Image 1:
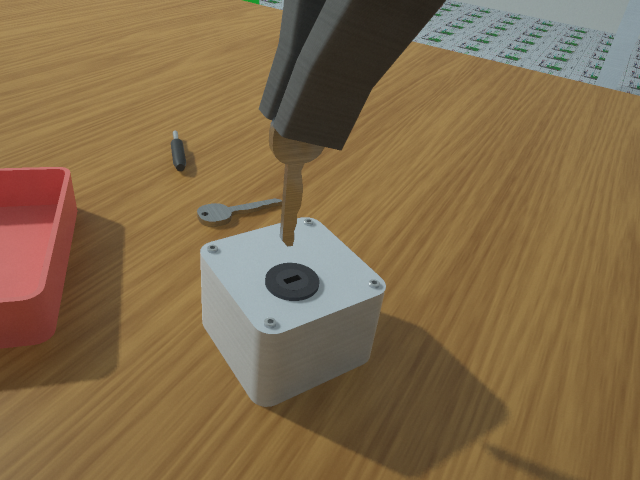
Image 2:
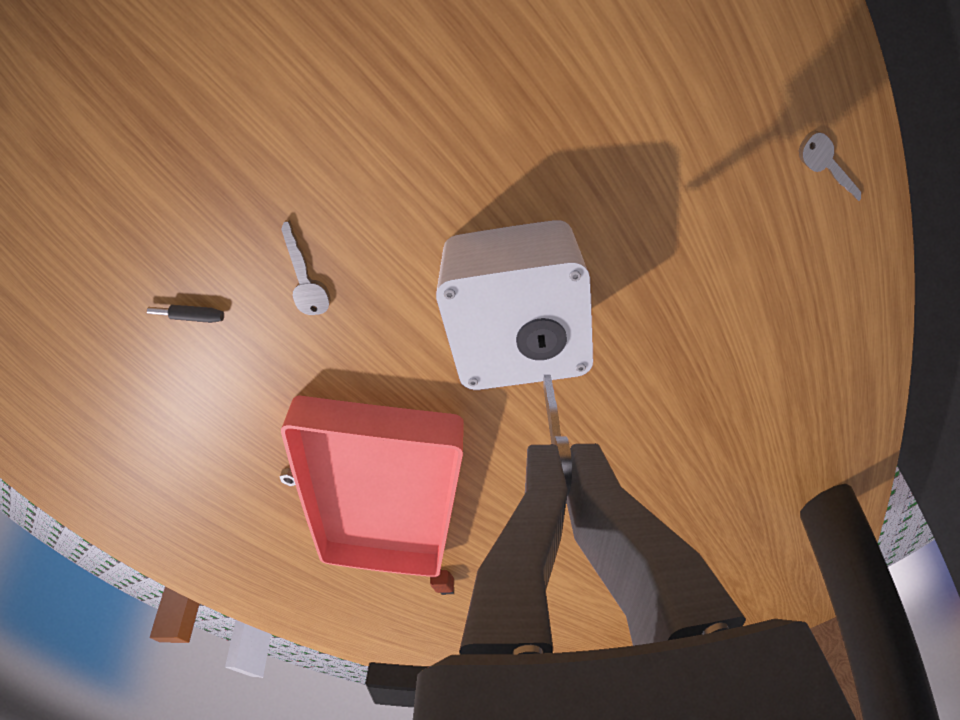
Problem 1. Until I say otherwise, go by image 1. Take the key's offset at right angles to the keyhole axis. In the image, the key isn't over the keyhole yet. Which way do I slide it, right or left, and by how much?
Right, 2.5 mm

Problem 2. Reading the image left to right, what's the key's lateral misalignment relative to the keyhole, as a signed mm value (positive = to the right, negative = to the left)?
-2.5 mm

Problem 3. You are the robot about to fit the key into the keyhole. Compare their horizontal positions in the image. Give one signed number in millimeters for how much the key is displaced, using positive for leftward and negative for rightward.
+2.5 mm

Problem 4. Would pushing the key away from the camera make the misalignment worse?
No

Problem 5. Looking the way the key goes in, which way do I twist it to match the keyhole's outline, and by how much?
Counterclockwise, 10°
